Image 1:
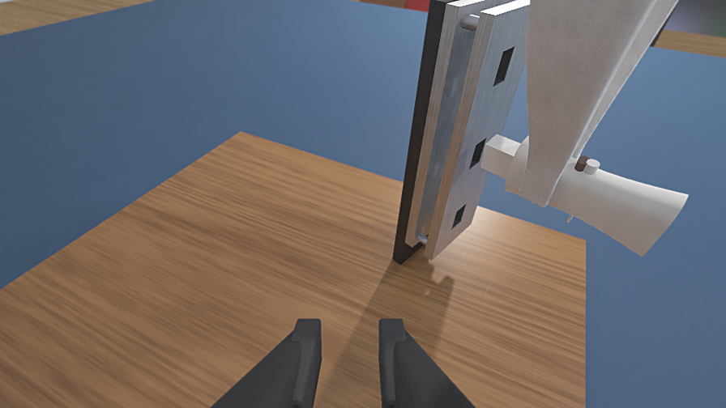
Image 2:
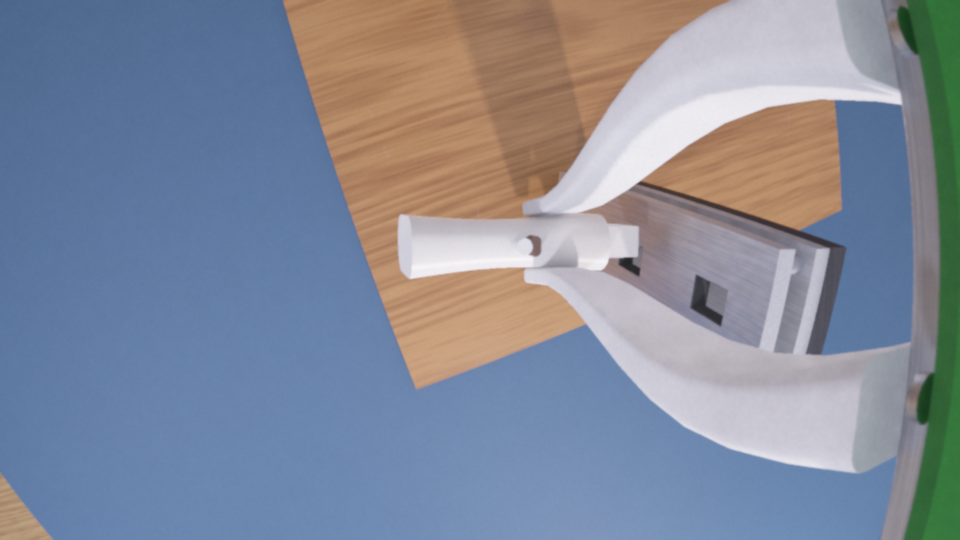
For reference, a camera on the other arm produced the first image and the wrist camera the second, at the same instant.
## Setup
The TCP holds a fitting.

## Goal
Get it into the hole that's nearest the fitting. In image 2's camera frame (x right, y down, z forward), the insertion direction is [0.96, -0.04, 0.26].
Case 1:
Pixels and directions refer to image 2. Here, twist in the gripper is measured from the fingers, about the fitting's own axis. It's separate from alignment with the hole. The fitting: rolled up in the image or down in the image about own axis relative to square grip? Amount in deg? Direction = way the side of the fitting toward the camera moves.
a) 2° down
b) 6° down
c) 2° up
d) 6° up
b
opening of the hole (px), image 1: [477, 153]
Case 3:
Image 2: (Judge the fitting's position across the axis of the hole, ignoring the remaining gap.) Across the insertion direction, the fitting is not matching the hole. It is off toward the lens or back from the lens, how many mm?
Toward the lens, 11 mm.
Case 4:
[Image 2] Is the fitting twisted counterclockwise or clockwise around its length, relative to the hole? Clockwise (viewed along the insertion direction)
counterclockwise
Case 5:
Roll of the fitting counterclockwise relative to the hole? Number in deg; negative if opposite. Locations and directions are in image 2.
10
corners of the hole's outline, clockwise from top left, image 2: [621, 237], [642, 248], [639, 276], [618, 264]
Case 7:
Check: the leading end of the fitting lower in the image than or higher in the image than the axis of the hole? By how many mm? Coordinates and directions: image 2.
5 mm higher
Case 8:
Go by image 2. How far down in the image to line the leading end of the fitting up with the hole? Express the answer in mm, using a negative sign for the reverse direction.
5
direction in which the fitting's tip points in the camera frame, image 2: [0.96, -0.04, 0.27]
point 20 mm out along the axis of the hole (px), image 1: [515, 171]
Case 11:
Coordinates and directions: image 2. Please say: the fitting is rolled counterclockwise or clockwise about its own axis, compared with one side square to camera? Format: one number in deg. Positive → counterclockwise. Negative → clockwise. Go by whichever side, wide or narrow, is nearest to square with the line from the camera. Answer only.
-5
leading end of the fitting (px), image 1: [488, 150]
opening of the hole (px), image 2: [630, 256]
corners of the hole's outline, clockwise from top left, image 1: [476, 145], [486, 138], [478, 161], [469, 169]
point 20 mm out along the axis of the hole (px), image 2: [576, 258]
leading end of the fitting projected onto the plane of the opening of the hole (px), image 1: [473, 144]
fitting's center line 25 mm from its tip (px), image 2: [554, 241]
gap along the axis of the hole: 7 mm
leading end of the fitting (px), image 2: [627, 239]
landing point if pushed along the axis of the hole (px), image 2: [647, 239]
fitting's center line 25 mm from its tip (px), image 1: [542, 174]
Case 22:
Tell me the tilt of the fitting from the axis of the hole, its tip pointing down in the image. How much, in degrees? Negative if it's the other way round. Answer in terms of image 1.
1
